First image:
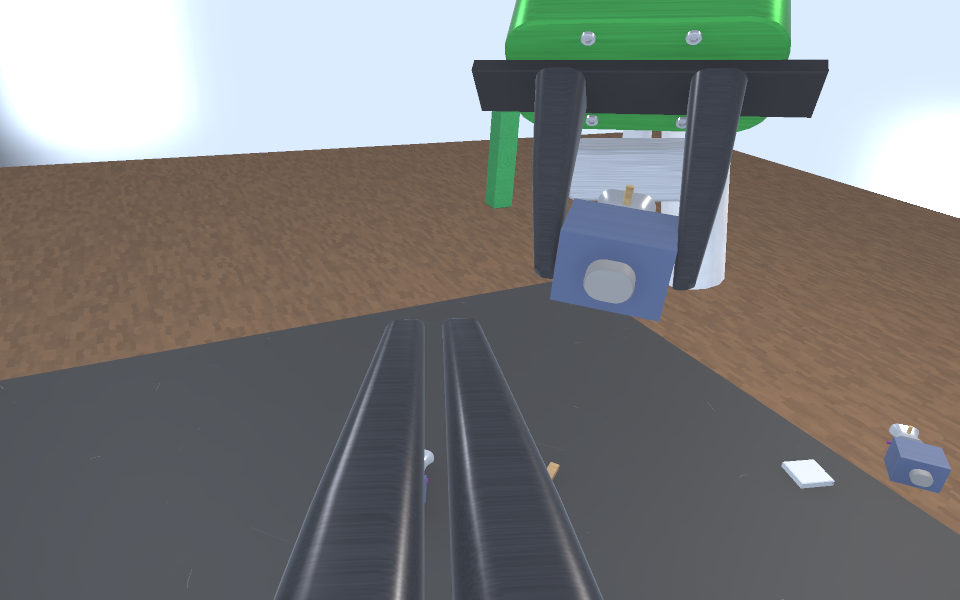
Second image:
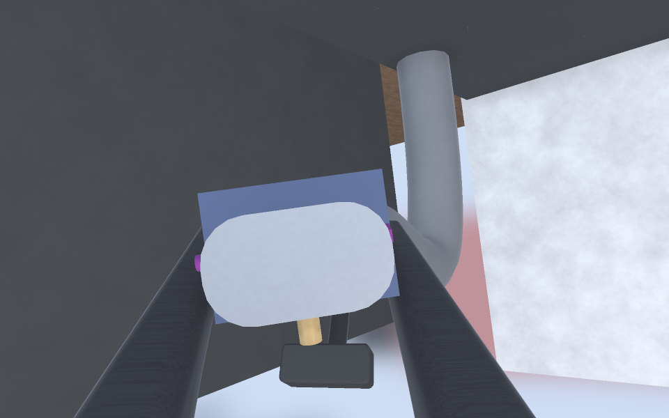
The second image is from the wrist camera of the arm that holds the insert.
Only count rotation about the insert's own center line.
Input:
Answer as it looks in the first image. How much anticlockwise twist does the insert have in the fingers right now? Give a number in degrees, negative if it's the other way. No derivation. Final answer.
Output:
-7
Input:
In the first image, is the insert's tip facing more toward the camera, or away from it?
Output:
toward
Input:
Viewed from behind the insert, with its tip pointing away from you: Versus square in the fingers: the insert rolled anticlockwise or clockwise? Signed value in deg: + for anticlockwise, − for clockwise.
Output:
7
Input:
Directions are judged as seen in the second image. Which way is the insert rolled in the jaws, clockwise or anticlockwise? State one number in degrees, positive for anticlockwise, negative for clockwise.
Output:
7
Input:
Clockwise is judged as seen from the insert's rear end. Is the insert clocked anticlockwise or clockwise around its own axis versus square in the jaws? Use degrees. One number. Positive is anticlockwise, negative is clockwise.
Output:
7
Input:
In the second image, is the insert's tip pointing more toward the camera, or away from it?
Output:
away
